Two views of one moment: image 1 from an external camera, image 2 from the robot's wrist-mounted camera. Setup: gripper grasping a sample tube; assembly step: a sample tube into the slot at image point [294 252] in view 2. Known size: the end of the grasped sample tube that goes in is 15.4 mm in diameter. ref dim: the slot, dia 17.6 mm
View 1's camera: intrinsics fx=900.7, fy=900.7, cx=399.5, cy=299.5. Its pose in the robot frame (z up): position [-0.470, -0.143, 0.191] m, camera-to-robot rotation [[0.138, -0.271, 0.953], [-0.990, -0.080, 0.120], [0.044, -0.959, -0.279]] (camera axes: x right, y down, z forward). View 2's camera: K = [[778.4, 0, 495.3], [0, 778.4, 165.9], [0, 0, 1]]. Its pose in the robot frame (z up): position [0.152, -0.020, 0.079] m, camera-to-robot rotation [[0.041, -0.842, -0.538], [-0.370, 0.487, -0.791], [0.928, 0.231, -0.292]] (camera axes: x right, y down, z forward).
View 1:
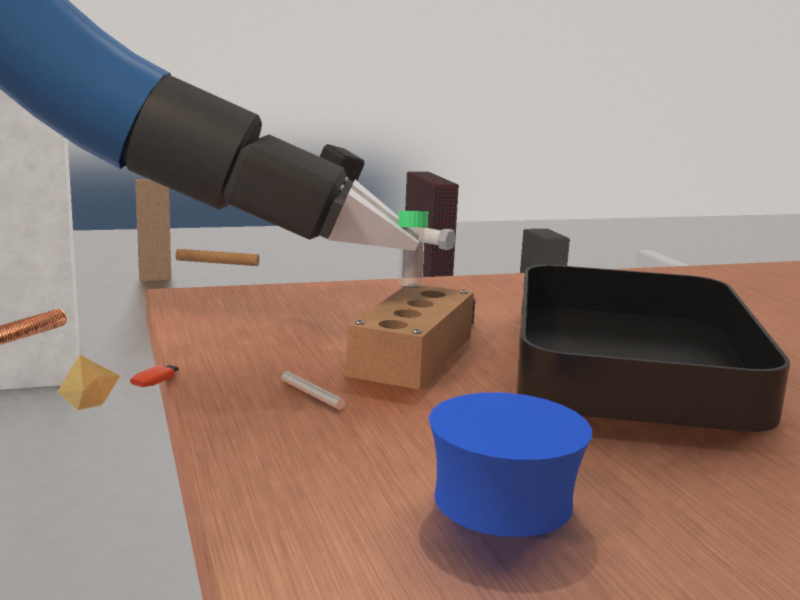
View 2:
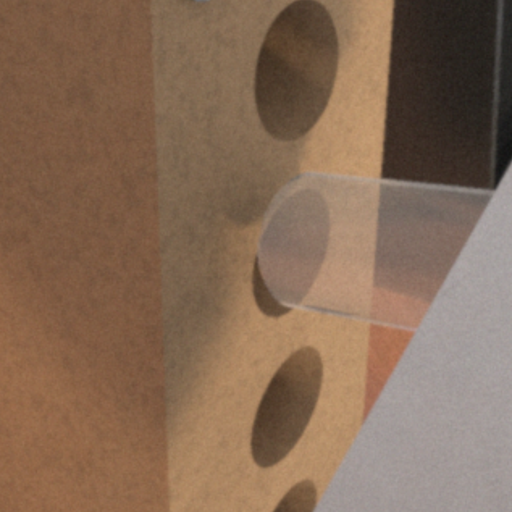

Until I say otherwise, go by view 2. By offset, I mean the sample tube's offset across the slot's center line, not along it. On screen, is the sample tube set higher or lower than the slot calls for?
higher
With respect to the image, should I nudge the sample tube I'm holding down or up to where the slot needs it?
down
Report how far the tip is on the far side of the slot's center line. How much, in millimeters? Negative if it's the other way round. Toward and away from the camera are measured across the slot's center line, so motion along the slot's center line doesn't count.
-13
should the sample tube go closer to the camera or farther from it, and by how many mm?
farther from the camera, 13 mm
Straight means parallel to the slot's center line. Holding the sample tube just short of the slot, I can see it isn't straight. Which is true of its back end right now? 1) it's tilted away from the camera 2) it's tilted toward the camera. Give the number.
2
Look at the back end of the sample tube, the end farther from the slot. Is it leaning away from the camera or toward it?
Toward it
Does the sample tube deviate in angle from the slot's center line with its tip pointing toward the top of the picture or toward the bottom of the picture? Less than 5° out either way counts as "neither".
down
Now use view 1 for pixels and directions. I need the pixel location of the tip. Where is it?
[410, 286]
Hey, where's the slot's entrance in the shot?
[420, 303]
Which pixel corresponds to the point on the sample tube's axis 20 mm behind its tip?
[411, 256]
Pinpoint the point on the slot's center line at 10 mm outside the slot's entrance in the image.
[421, 288]
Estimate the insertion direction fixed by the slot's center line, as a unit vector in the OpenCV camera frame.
[-0.04, 0.96, 0.28]
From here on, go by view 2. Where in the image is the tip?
[299, 238]
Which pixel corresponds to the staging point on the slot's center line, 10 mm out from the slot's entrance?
[360, 273]
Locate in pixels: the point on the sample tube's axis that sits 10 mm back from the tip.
[373, 249]
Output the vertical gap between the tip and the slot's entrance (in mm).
8
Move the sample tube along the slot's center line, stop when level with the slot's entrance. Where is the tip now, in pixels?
[244, 221]
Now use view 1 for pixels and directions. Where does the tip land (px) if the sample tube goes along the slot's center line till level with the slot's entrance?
[410, 298]
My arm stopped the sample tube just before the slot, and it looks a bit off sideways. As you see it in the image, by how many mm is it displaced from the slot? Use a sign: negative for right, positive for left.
+7 mm
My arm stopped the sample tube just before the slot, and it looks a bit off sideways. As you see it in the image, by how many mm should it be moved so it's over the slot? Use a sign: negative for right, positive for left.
-7 mm
